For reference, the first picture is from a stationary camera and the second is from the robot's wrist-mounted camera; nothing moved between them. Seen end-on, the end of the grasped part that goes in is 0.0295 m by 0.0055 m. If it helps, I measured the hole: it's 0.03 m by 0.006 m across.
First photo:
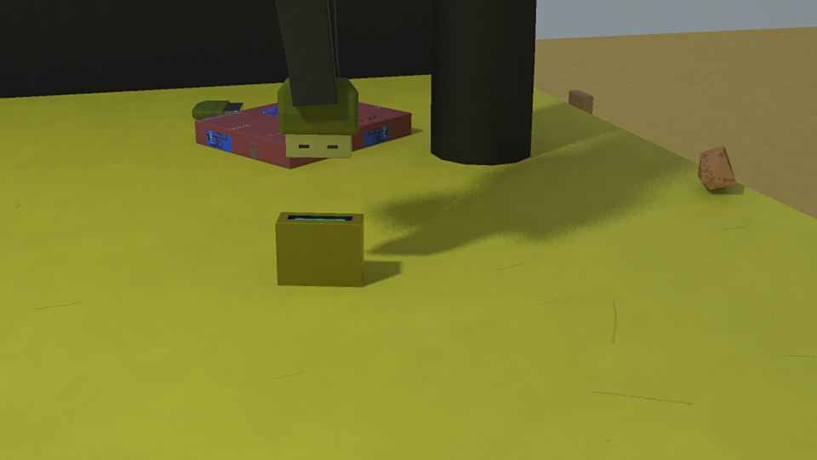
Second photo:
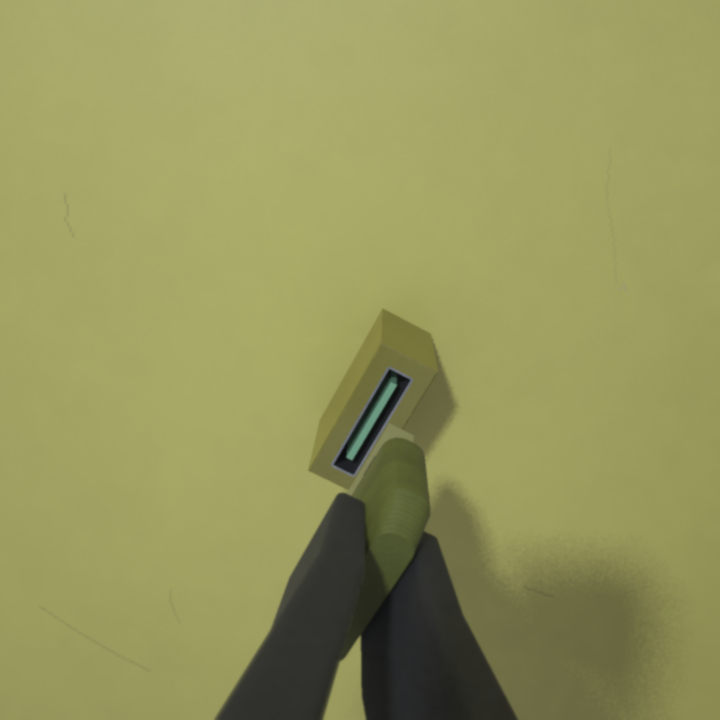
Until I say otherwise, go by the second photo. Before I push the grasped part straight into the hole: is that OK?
Yes. It's lined up and straight, so push it straight in.
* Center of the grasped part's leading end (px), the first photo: (319,156)
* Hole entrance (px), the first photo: (320,218)
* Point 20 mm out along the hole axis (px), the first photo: (319,176)
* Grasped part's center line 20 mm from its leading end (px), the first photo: (318,113)
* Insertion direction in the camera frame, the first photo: [-0.01, 0.94, 0.34]
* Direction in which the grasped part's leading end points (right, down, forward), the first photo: [-0.01, 0.94, 0.34]
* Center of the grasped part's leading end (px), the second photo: (366,484)
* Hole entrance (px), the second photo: (370,423)
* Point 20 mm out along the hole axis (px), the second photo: (368,461)
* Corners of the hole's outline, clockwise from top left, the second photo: (389,368), (411,379), (353,475), (332,464)
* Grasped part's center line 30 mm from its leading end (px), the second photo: (361,577)
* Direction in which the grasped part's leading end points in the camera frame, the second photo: [0.04, -0.34, 0.94]
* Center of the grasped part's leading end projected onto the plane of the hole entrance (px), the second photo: (370,423)
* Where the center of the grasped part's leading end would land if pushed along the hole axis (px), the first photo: (320,218)
